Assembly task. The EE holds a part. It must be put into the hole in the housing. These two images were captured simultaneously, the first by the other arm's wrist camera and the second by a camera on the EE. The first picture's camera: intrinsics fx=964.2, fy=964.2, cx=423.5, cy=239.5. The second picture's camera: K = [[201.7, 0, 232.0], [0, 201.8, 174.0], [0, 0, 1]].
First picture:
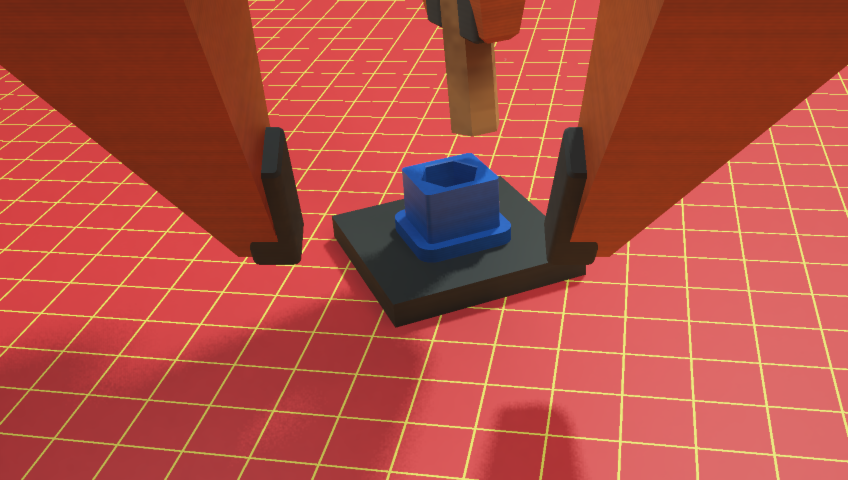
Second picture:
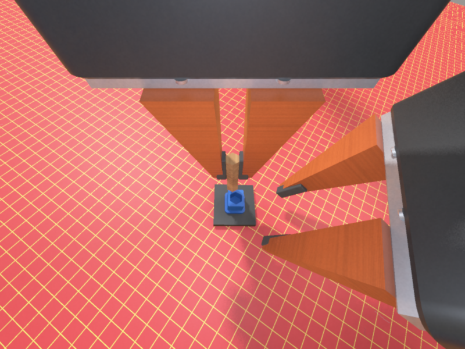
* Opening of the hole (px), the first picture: (449, 173)
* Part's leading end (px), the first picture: (475, 127)
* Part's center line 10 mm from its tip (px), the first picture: (471, 73)
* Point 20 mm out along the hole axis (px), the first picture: (443, 66)
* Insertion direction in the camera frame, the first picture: [0.06, 0.87, 0.50]
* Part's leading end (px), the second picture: (232, 186)
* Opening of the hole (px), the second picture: (235, 197)
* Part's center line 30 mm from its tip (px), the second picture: (232, 166)
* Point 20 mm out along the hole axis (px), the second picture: (238, 186)
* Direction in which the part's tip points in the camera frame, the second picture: [0.00, 0.49, 0.87]
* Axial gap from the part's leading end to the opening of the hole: 6.1 mm
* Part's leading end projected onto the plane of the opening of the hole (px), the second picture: (231, 190)
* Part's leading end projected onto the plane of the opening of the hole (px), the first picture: (476, 158)
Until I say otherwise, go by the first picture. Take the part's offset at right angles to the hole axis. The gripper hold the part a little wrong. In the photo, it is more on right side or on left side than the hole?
Right side
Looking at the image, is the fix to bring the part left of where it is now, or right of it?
The fix is to bring it left.
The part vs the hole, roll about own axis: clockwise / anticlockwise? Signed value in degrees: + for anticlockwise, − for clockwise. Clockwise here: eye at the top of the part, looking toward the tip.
-1
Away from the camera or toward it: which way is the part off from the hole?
away
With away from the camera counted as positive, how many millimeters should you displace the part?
-5.6 mm
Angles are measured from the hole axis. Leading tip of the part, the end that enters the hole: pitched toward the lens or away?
Toward the lens
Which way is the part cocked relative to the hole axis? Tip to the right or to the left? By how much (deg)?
Right, 2 deg
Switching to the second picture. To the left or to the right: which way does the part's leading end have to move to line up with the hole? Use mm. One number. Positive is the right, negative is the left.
4.7
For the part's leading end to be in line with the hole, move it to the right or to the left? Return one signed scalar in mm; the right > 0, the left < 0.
4.7
